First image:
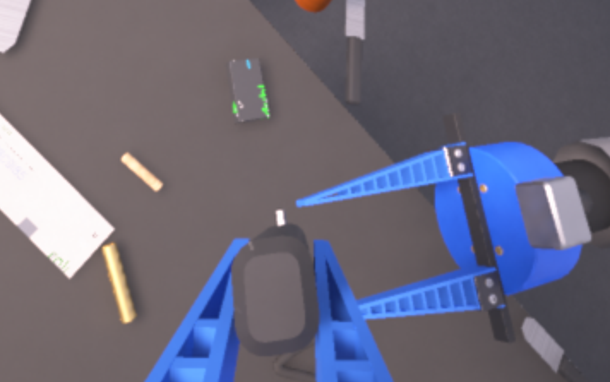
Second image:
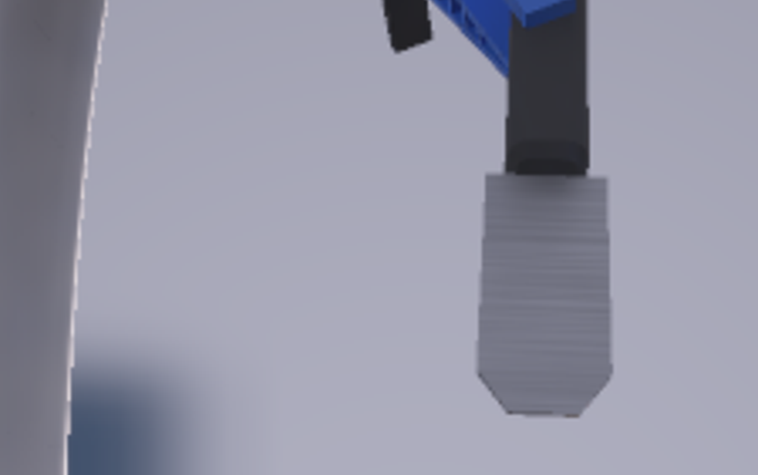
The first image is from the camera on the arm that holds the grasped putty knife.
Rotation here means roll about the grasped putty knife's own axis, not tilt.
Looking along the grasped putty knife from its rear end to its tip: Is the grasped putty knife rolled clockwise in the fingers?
No

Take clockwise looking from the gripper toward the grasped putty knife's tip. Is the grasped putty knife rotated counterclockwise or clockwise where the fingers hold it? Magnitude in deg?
Counterclockwise, 9°

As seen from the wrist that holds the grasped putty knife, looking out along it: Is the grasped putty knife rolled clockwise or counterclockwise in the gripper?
Counterclockwise

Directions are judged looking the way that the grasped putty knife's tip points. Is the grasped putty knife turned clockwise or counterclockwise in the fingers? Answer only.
Counterclockwise
